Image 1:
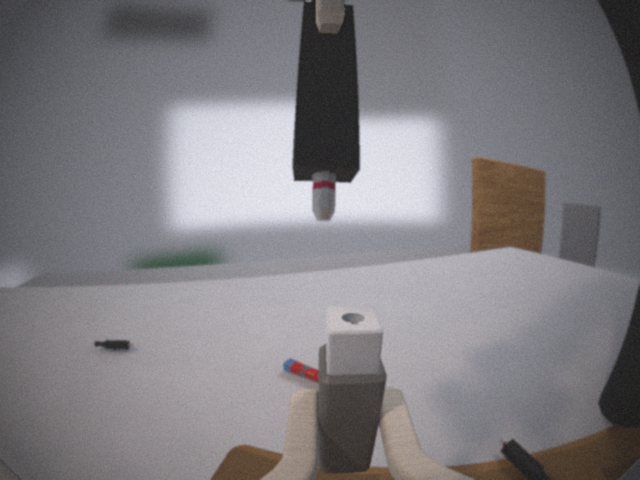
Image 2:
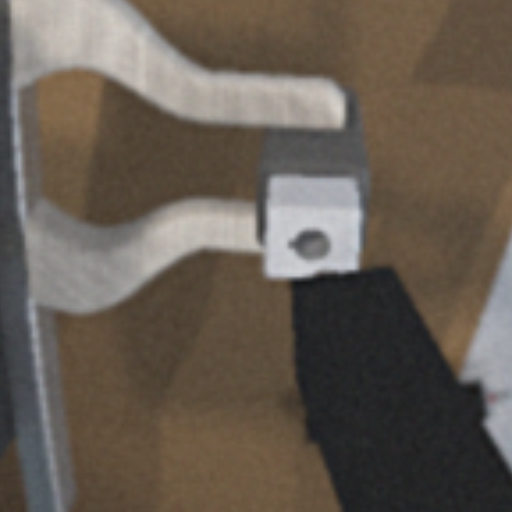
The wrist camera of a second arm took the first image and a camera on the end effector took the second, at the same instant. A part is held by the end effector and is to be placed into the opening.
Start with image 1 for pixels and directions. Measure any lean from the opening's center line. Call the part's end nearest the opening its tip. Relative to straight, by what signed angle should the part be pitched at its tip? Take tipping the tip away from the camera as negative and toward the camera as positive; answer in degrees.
-12°

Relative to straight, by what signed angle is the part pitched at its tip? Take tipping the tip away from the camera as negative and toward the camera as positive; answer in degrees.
+12°
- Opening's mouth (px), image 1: (353, 317)
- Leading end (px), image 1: (323, 220)
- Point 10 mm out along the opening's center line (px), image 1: (355, 262)
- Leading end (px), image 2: (323, 279)
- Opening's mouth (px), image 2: (312, 245)
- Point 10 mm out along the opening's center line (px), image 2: (312, 290)
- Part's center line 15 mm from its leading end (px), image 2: (364, 372)
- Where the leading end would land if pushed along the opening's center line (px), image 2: (322, 203)
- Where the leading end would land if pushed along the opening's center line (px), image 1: (323, 315)
